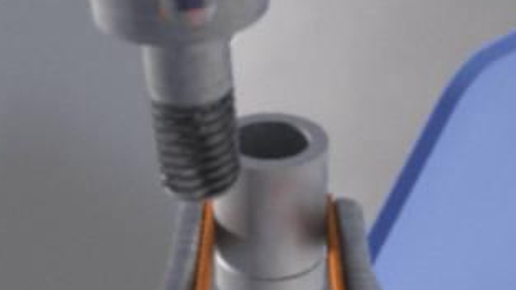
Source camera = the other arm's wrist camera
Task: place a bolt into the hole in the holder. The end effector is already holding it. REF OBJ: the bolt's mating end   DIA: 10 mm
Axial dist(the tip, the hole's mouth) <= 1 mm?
yes
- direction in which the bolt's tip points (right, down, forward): [0.05, 0.79, 0.62]

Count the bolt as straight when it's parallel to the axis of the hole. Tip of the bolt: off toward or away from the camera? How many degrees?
Away, 5°

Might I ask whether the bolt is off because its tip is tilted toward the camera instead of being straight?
No
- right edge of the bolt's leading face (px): x=240, y=177
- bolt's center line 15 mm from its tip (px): x=189, y=73
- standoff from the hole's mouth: 0.6 mm
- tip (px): x=202, y=180
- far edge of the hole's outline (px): x=268, y=120
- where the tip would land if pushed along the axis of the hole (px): x=202, y=184
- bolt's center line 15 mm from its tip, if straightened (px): x=196, y=68
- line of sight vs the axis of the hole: 61 deg

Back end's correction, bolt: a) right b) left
a

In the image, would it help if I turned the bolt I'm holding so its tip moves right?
No
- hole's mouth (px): x=270, y=139

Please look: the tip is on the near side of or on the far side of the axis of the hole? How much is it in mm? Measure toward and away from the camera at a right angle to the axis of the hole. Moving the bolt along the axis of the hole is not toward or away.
11.0 mm to the near side
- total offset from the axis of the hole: 14.1 mm
